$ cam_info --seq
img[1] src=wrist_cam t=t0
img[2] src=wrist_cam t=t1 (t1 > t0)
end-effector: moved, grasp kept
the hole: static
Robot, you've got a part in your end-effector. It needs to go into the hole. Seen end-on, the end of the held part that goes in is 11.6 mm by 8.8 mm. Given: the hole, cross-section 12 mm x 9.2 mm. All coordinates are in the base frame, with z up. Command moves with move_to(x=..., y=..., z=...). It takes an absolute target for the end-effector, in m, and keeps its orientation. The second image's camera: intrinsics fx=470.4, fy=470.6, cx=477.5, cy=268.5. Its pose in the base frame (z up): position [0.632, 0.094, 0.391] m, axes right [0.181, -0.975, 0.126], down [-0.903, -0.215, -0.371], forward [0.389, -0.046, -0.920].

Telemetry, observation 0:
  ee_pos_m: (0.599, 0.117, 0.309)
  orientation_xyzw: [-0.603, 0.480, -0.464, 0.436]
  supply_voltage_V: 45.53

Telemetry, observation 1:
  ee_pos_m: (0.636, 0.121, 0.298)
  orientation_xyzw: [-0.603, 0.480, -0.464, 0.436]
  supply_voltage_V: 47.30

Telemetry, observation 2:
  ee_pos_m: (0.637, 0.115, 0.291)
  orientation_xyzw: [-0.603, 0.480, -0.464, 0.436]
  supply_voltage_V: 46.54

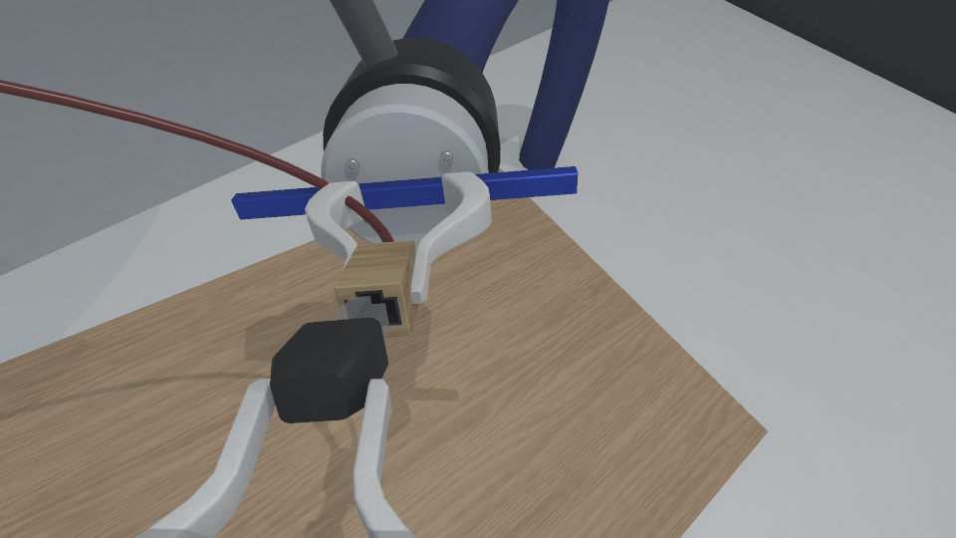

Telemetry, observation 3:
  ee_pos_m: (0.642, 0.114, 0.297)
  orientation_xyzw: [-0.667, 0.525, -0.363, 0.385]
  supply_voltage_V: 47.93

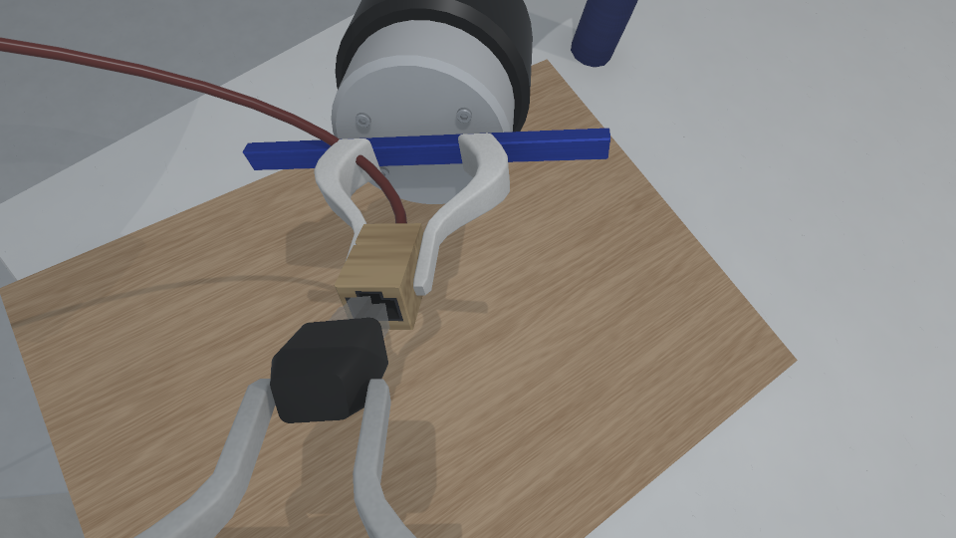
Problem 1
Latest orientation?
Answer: [-0.667, 0.525, -0.363, 0.385]

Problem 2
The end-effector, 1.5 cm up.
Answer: move_to(x=0.642, y=0.114, z=0.312)
